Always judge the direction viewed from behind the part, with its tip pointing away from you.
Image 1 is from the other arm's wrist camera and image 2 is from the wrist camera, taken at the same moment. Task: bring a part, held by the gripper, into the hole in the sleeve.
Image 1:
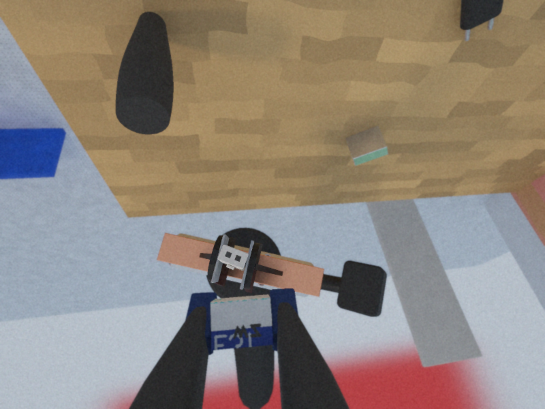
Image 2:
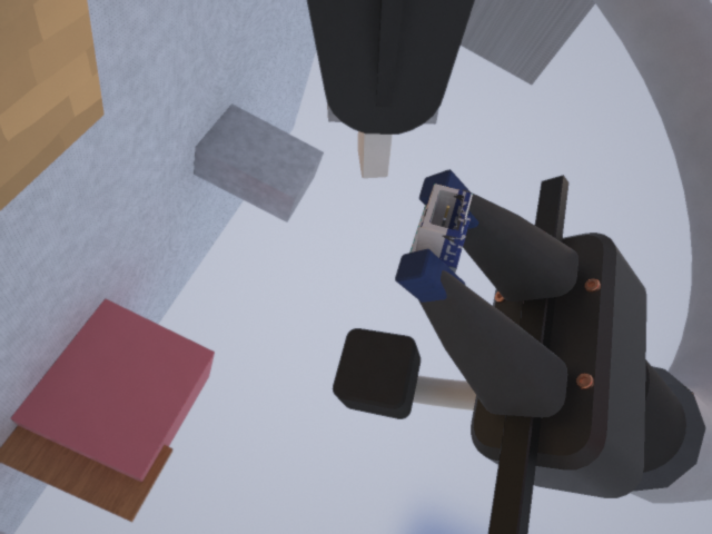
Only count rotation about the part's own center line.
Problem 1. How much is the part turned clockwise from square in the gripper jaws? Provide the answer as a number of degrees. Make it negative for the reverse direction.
-7
